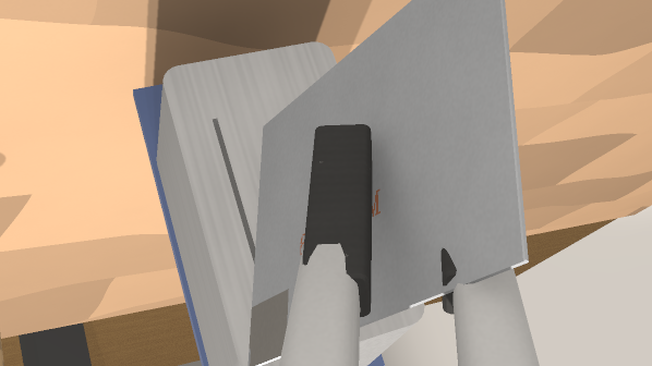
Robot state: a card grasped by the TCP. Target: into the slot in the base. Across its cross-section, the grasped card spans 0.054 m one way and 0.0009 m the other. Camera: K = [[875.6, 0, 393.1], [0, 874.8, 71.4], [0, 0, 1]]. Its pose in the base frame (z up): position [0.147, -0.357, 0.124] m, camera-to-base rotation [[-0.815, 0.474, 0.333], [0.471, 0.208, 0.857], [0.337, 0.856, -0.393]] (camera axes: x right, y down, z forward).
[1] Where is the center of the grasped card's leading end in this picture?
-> [257, 239]
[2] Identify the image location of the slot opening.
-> [245, 223]
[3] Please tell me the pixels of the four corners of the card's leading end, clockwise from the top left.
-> [262, 132], [265, 133], [251, 362], [247, 361]
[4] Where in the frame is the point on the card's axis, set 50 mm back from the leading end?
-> [379, 162]
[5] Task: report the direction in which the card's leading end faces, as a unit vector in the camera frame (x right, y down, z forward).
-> [-0.54, 0.41, 0.73]
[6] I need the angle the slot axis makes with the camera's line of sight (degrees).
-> 21°
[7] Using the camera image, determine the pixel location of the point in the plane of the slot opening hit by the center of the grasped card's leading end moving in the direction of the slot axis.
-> [252, 251]
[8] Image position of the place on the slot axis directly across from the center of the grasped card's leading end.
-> [249, 210]
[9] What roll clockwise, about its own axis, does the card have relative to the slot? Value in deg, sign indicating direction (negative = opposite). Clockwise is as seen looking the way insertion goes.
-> 19
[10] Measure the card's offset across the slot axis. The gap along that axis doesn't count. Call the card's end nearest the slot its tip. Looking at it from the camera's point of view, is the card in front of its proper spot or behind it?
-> front
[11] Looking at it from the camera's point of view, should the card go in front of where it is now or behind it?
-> behind
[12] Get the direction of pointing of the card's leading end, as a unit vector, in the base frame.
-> [0.88, 0.46, -0.12]
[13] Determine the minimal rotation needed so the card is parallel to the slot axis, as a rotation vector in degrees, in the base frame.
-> [5, -5, 16]
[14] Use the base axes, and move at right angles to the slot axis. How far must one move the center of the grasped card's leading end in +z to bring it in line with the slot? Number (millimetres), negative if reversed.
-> -7.0
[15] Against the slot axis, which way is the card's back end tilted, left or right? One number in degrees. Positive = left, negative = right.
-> -17
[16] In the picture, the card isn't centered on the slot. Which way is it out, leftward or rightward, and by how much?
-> Rightward, 3.9 mm
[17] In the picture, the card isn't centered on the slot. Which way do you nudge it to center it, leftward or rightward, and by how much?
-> Leftward, 3.9 mm
